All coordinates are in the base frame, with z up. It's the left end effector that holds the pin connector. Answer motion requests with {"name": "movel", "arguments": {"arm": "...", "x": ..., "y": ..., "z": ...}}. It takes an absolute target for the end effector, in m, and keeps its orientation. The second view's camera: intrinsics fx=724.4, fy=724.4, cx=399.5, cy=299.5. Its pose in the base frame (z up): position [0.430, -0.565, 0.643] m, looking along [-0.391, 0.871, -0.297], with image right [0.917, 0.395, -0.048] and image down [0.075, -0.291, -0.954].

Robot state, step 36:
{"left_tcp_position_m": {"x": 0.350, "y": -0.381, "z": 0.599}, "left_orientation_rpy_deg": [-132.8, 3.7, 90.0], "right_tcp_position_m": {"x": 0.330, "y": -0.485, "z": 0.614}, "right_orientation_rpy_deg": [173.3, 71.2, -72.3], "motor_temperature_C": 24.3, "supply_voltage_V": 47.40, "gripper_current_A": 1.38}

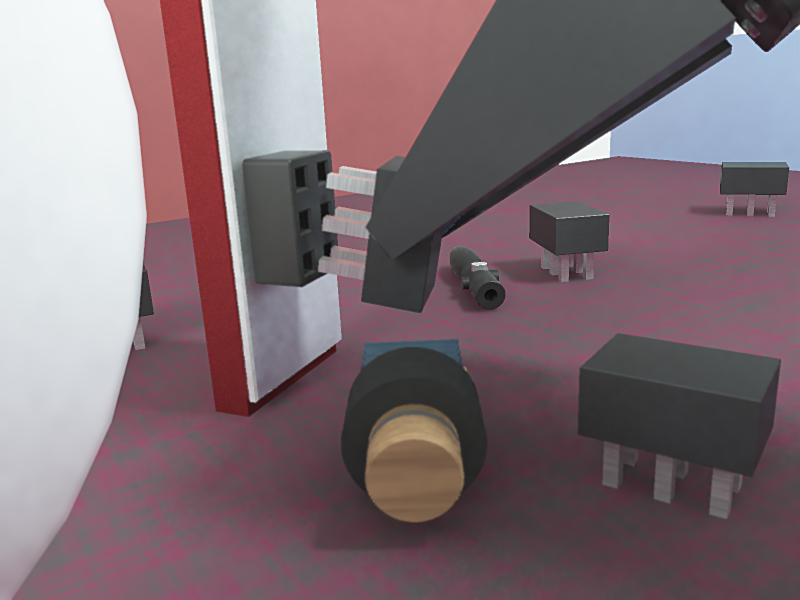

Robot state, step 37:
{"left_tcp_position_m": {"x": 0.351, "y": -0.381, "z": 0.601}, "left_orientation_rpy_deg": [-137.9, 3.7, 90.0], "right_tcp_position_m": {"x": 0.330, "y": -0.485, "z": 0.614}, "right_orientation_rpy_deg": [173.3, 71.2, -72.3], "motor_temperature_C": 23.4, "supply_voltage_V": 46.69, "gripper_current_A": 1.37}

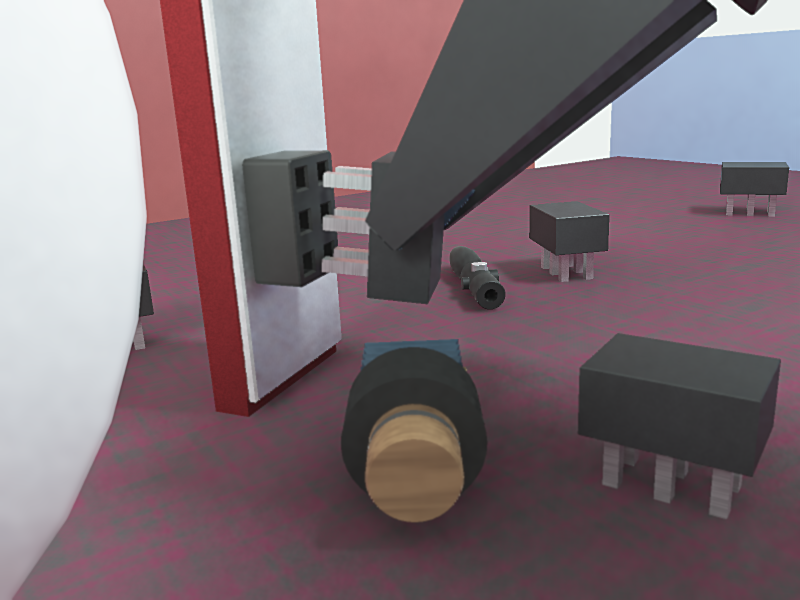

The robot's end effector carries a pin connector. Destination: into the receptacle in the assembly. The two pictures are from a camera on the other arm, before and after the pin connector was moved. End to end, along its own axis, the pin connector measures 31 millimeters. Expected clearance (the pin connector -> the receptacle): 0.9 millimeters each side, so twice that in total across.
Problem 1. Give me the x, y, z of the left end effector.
{"x": 0.351, "y": -0.381, "z": 0.601}
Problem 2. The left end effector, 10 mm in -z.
{"name": "movel", "arguments": {"arm": "left", "x": 0.351, "y": -0.381, "z": 0.591}}
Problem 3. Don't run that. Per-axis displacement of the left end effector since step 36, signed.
{"x": 0.001, "y": 0.000, "z": 0.002}
